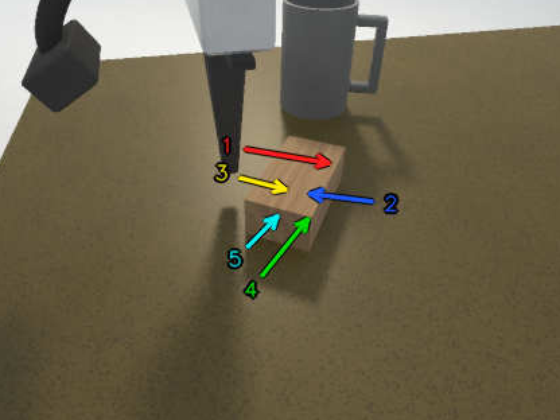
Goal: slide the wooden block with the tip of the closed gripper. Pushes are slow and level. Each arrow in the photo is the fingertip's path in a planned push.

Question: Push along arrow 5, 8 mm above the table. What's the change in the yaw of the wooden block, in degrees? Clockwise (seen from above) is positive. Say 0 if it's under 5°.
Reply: 0
